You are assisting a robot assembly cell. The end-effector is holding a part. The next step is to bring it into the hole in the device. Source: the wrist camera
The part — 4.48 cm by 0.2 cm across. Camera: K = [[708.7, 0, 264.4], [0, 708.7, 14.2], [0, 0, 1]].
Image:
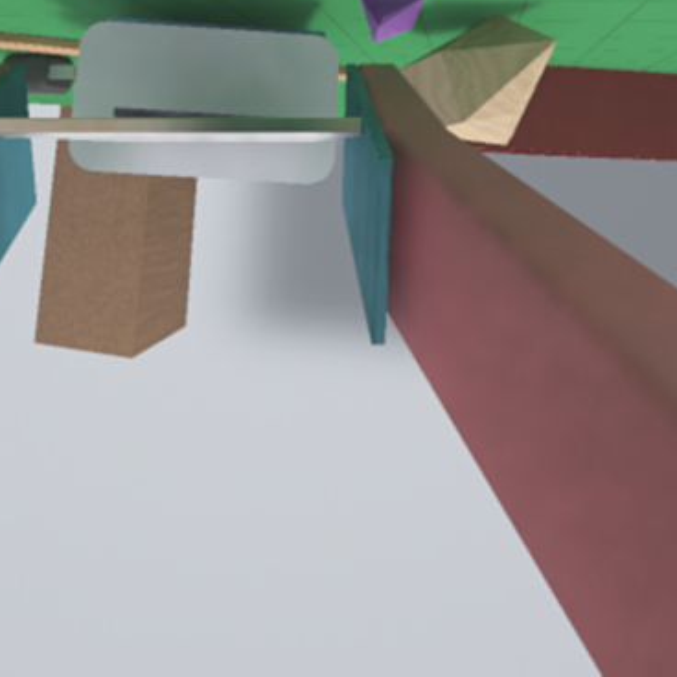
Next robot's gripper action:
Swing the part's tail end 3° to the right, pivoting on its tip. Turn it 3° clockwise, as seen from its tail end. Shift the part 4.6 mm to the left and 5.1 mm toward the top of the picture. Then push it straight in.
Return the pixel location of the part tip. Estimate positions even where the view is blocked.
(220, 137)
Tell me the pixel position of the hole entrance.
(202, 117)
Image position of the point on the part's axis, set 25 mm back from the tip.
(213, 136)
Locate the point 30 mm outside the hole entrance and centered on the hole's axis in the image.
(197, 112)
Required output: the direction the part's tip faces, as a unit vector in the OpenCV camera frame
[0.00, 0.18, 0.98]
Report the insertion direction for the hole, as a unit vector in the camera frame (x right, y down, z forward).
[-0.05, 0.18, 0.98]
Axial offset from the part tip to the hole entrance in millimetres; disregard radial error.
Can't tell exactly from nearly end-on: about 0 to 15 mm. A look from the side would settle it.
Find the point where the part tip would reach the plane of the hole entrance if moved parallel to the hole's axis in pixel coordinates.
(220, 137)
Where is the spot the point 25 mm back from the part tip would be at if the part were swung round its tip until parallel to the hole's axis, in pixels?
(218, 136)
